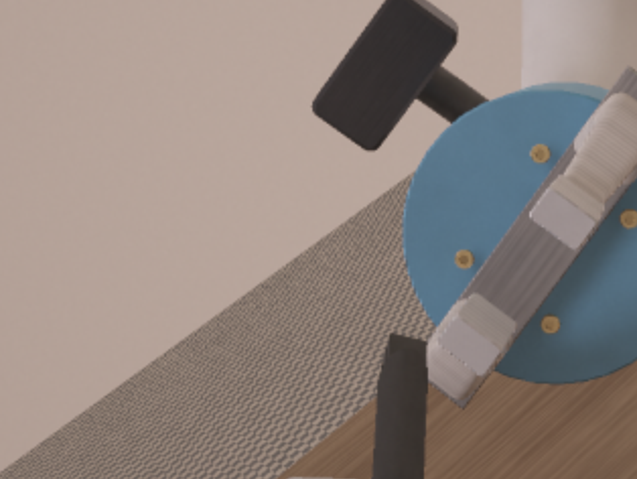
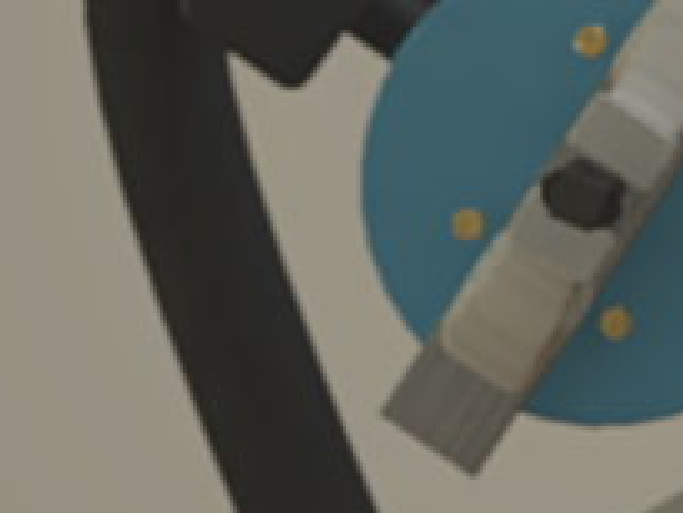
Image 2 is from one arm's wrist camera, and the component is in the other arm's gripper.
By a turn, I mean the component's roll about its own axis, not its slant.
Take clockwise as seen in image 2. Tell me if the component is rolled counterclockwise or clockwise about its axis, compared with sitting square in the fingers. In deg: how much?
12 deg counterclockwise
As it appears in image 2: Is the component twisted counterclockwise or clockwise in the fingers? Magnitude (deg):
12 deg counterclockwise
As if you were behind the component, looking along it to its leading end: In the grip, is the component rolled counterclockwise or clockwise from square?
clockwise
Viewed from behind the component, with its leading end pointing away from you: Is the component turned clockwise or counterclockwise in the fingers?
clockwise
